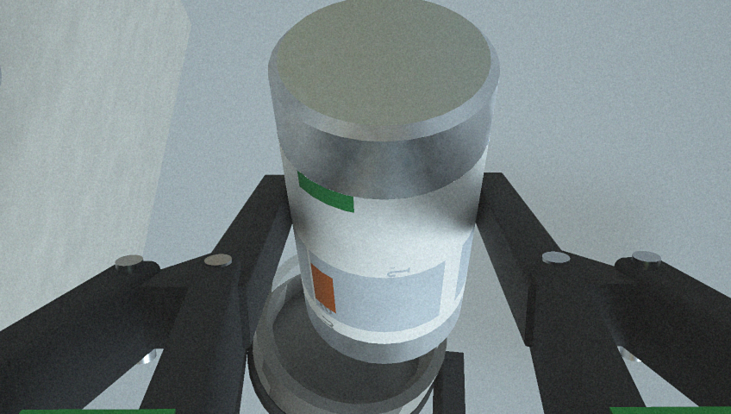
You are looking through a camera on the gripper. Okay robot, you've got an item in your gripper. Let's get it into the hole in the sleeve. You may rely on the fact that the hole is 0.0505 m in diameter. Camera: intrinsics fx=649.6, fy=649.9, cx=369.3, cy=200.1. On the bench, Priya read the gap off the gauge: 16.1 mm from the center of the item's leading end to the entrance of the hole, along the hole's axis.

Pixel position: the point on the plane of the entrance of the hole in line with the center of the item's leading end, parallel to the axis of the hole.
[373, 322]
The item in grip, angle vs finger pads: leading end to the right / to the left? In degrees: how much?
0.0°
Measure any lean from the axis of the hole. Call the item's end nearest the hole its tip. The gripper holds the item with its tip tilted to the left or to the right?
The tip is tilted to the right.
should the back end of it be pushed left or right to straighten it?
right
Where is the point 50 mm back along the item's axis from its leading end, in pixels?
[383, 182]
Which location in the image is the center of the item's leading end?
[383, 296]
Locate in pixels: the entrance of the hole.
[353, 321]
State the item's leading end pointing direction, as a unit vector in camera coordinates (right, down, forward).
[0.02, 0.66, 0.75]
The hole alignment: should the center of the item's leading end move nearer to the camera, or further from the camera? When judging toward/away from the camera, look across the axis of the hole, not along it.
Nearer
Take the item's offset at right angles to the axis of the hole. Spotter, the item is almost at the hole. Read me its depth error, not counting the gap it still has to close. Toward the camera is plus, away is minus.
-2 mm
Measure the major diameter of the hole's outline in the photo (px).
159 px
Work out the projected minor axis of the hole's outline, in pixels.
138 px
